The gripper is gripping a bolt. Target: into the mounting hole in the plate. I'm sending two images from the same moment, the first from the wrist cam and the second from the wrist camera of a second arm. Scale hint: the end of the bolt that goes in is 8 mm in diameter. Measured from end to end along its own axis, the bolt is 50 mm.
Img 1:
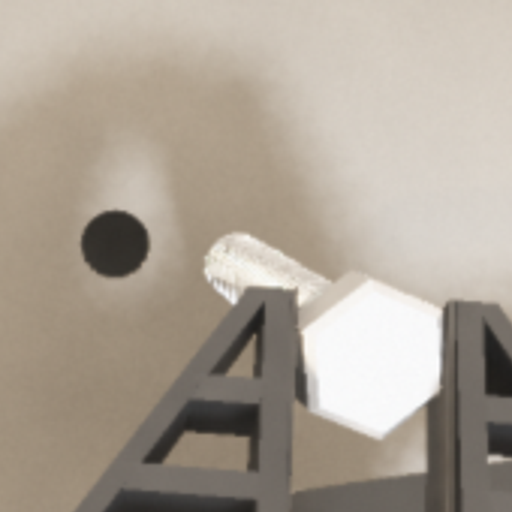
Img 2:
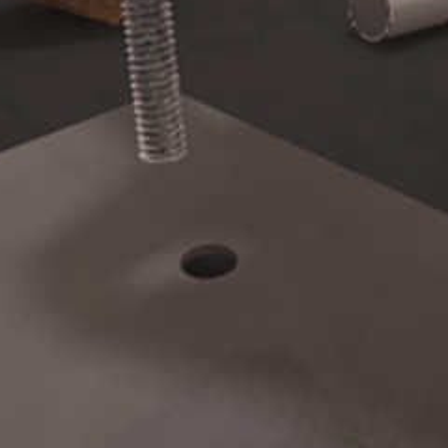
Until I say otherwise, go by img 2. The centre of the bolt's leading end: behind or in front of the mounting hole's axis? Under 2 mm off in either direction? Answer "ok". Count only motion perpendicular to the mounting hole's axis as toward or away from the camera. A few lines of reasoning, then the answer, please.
Tip at (163, 155), mounting hole at (208, 261)
Gap along the axis ≈ 12.3 mm
Pushed straight in, it lands at (168, 218)
Its miss has a component of 46.0 px away from the viewer
Scale that way ≈ 3.45 px/mm
Offset = 46.0 / 3.45 = 13.3 mm
=> Behind
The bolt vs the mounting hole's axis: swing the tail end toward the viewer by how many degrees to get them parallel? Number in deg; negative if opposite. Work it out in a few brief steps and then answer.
Tip at (163, 155)
20 mm back along its center line: (150, 38)
If it were straight, that would be at (154, 43)
The difference has a component of 6.5 px away from the viewer
At about 2.19 px/mm, that's 6.5 / 2.19 = 3.0 mm
Its tail end leans asin(3.0 / 20) = 9° that way, so its tip points toward the viewer
=> 9
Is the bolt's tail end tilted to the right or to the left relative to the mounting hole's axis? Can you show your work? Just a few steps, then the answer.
Tip at (163, 155)
20 mm back along its center line: (150, 38)
If it were straight, that would be at (154, 43)
The difference has a component of 4.6 px to the left
At about 6.33 px/mm, that's 4.6 / 6.33 = 0.7 mm
Its tail end leans asin(0.7 / 20) = 2° that way, so its tip points to the right
=> Left
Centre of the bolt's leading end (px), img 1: (235, 264)
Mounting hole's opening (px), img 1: (115, 244)
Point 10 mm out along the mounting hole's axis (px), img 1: (116, 254)
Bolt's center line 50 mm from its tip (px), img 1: (377, 362)
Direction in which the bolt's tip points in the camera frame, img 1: [-0.16, -0.22, 0.96]
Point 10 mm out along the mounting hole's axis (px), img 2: (205, 206)
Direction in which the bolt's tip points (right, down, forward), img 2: [0.08, 0.97, 0.22]
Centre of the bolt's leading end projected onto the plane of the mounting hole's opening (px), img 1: (226, 251)
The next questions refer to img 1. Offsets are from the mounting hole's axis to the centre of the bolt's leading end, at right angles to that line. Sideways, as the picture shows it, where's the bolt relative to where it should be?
Too far right
